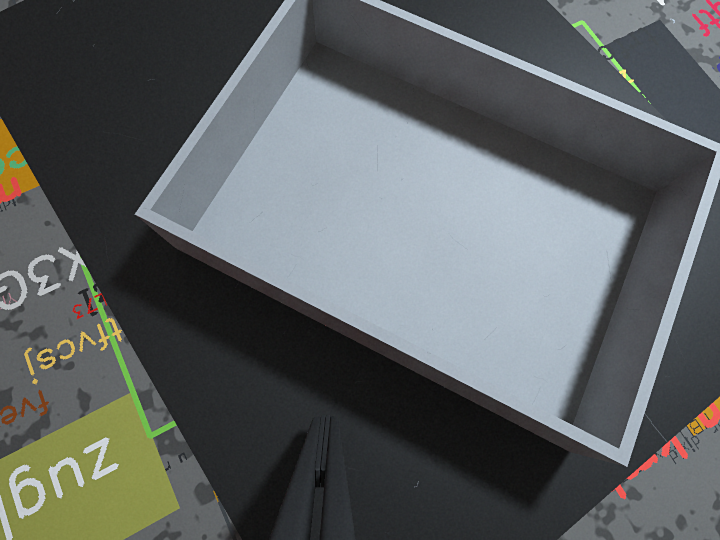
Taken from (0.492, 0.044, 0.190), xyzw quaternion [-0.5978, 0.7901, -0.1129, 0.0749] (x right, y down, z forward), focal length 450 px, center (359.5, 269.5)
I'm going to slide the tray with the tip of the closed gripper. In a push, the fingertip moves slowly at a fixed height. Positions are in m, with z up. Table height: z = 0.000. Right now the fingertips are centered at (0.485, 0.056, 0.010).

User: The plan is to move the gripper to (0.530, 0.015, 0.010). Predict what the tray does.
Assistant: It slides along with almost no turn.
